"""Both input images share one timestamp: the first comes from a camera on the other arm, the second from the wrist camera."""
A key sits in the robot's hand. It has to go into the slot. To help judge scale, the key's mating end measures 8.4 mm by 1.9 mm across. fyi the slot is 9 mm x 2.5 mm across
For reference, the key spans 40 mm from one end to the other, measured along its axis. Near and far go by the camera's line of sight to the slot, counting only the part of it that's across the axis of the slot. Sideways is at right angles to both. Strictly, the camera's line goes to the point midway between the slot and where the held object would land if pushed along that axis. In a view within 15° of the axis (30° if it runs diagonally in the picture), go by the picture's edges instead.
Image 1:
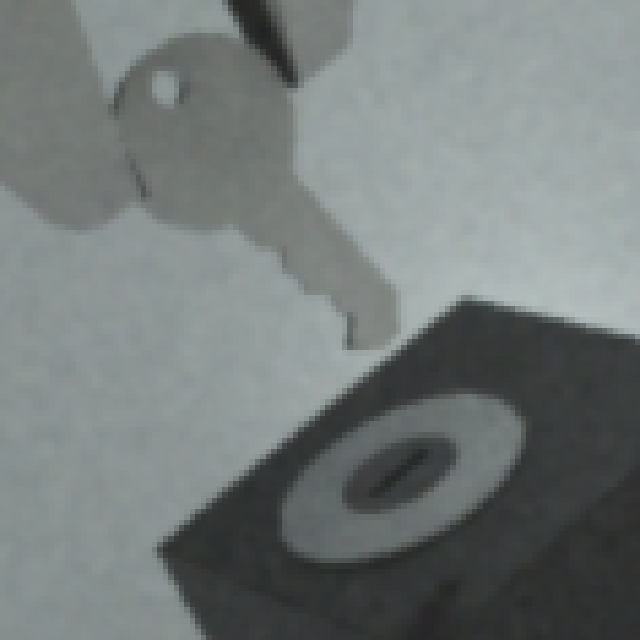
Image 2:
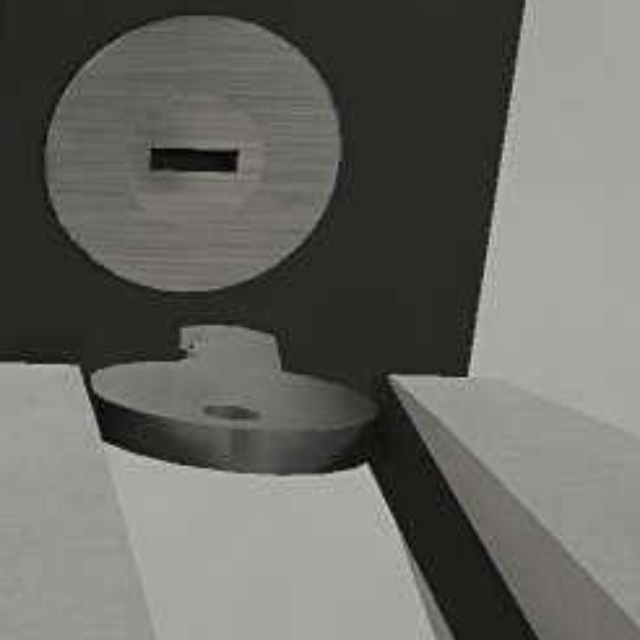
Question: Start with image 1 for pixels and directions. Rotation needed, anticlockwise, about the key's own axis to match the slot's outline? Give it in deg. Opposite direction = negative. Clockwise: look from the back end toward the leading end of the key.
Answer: 0
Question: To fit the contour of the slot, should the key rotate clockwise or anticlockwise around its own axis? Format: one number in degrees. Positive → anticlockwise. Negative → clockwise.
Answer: 0
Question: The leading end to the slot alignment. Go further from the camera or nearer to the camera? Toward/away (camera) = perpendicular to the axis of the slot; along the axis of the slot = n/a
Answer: further
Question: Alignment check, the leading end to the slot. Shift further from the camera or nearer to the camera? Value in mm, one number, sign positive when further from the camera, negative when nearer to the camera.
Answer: 8.7
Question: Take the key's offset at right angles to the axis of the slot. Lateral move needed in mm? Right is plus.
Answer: -5.1 mm
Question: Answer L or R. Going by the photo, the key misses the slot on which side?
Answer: R
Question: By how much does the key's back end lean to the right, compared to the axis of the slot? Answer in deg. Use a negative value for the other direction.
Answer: -17
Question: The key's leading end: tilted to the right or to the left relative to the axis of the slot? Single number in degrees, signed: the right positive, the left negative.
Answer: 17
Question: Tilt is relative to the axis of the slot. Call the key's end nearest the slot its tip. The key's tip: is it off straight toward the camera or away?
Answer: Toward, by 10°.
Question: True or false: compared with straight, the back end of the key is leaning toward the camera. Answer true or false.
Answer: false
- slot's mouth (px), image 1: (399,473)
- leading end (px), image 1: (389,341)
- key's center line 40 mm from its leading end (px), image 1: (141,61)
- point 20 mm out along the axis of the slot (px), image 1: (330,326)
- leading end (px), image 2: (225,335)
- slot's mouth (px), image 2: (193,160)
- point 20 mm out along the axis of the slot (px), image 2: (228,237)
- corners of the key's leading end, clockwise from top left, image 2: (211,324), (239,327), (238,347), (210,344)
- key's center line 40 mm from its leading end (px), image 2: (230,448)
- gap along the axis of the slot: 19.4 mm
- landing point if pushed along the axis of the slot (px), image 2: (192,250)
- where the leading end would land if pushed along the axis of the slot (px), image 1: (456,487)
